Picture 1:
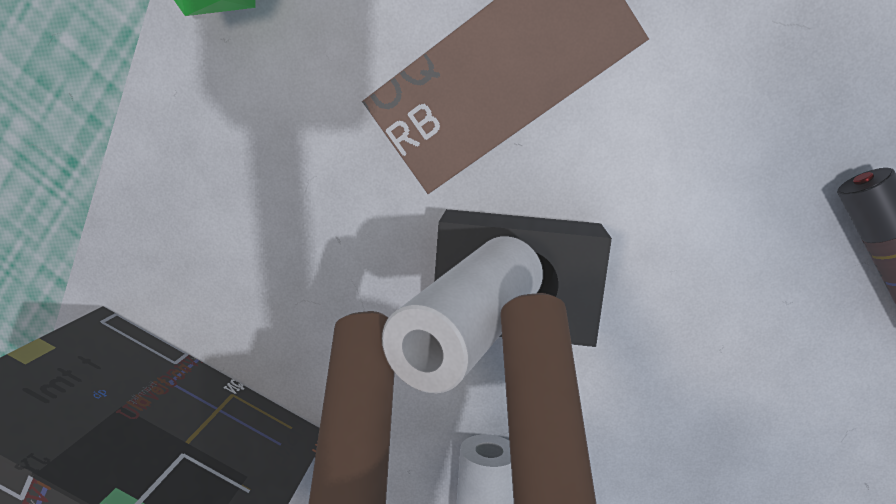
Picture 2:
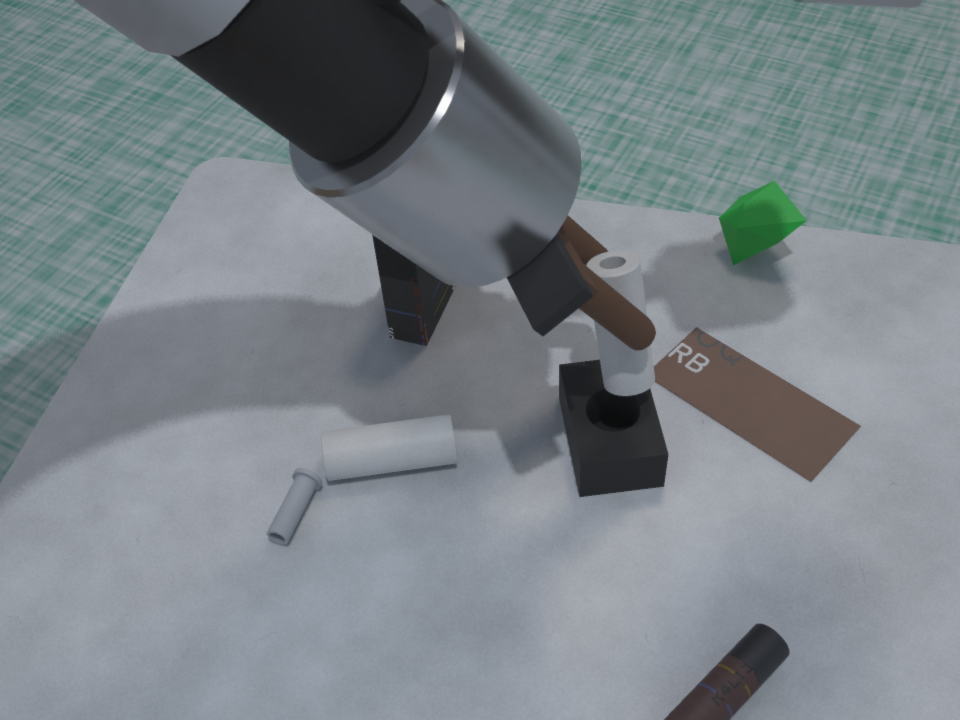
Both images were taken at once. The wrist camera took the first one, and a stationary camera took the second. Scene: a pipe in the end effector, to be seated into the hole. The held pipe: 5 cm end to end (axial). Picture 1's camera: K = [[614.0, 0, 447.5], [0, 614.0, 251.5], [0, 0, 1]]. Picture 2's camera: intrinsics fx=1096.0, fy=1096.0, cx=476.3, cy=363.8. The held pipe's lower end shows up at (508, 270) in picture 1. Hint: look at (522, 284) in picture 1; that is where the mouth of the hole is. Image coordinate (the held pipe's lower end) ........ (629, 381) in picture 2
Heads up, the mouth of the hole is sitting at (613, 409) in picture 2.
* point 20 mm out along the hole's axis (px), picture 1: (523, 307)
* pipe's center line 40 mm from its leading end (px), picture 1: (443, 331)
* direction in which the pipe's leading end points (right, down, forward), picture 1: [0.42, -0.29, 0.86]
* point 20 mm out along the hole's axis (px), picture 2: (615, 375)
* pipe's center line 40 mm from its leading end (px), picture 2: (616, 286)
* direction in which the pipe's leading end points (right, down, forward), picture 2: [0.19, 0.84, 0.51]
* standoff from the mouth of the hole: 10.2 mm
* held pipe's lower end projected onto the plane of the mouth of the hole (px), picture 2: (627, 398)
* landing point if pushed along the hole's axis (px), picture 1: (508, 261)

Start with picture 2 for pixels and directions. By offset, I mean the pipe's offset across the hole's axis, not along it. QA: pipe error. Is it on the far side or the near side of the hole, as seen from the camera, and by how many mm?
Far side, 6.0 mm

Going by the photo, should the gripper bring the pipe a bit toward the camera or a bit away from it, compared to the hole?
A bit toward the camera, 6.0 mm.

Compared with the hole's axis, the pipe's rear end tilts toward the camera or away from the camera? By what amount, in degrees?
away, 16.9 deg

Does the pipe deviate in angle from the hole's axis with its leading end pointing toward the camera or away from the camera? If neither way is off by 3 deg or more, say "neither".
toward

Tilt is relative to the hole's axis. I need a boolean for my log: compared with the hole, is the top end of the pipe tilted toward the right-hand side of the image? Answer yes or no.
no

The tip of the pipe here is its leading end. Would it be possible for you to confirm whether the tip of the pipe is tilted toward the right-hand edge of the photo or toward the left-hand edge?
It is tilted toward the right-hand edge.

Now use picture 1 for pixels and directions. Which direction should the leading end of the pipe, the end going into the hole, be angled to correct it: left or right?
left
